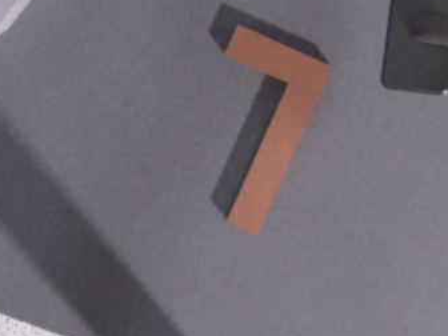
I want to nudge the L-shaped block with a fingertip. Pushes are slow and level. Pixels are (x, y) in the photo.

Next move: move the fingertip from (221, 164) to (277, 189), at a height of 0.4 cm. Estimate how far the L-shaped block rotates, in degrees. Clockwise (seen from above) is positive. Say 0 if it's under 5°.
-20
